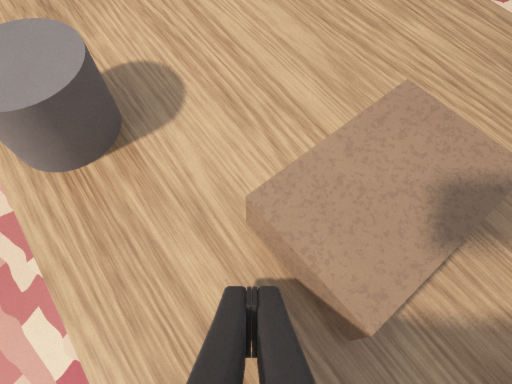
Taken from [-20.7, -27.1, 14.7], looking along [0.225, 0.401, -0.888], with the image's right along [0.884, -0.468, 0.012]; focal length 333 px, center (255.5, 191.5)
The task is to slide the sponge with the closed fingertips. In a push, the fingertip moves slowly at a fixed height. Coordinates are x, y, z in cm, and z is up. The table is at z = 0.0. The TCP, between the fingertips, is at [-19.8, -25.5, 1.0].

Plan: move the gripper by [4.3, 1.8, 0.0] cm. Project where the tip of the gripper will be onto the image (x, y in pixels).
[318, 224]

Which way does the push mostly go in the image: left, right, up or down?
up

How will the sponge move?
It slides, and turns clockwise by about 10° (seen from above).

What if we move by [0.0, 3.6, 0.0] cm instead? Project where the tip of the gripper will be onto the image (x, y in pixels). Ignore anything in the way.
[213, 233]

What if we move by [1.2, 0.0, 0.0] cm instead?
[277, 296]

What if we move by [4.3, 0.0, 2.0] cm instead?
[355, 245]

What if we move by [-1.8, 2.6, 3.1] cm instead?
[165, 251]

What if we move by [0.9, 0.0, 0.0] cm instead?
[271, 299]
